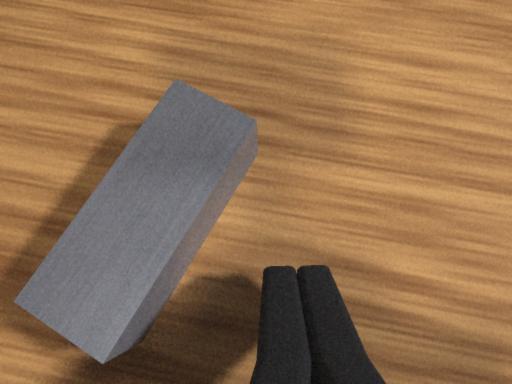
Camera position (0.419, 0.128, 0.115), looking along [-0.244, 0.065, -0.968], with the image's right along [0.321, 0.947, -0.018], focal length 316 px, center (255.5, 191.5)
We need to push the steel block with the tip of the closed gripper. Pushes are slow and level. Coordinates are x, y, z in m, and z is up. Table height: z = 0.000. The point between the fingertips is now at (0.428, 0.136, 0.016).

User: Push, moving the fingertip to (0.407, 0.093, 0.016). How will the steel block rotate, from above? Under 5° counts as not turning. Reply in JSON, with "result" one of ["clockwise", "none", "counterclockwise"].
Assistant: {"result": "clockwise"}

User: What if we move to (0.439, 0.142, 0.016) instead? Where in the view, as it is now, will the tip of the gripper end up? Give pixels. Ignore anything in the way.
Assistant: (331, 323)
